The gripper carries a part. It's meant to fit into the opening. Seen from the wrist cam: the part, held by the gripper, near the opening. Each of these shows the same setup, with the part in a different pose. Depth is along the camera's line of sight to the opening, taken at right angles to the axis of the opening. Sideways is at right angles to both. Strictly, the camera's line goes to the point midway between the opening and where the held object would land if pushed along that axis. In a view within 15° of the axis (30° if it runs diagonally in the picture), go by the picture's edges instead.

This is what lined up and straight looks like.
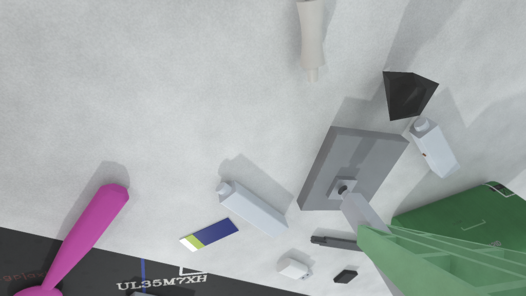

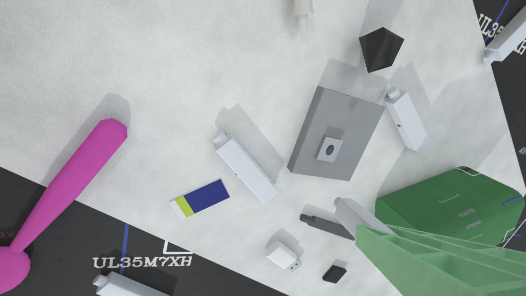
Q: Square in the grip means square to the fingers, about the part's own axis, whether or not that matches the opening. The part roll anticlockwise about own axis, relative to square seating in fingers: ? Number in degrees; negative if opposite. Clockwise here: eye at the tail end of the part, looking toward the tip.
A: 0
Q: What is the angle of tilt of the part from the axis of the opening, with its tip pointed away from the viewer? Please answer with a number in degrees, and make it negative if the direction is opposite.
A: -1
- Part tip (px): (337, 201)
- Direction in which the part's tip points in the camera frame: [-0.34, -0.38, 0.86]
